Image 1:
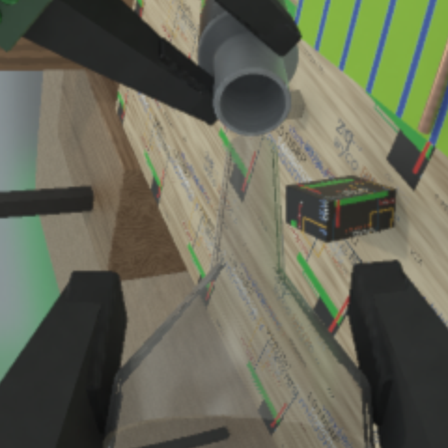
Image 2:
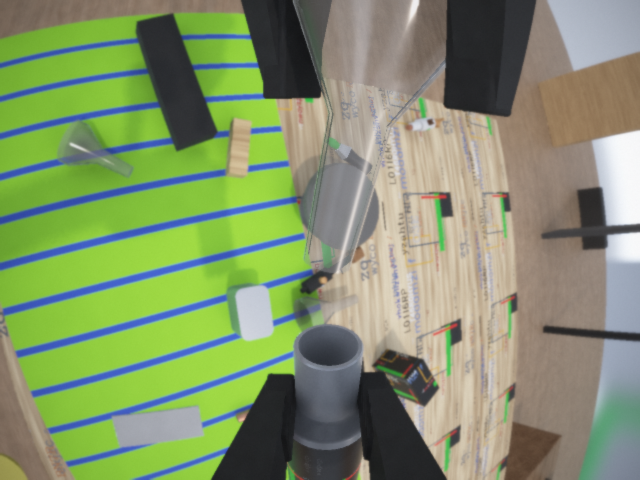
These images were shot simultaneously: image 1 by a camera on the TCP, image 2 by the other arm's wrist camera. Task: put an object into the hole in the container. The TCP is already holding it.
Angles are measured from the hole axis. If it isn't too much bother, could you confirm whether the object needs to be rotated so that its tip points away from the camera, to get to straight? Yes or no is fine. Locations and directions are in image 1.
Yes
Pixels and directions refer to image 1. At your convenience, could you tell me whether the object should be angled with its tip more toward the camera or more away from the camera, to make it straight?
Away
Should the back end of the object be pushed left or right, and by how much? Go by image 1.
Right, 5°
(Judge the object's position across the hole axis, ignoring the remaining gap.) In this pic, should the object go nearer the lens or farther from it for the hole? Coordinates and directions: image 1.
Farther
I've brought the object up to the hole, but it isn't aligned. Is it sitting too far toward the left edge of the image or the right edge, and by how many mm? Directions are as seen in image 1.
The left edge, 1.1 mm
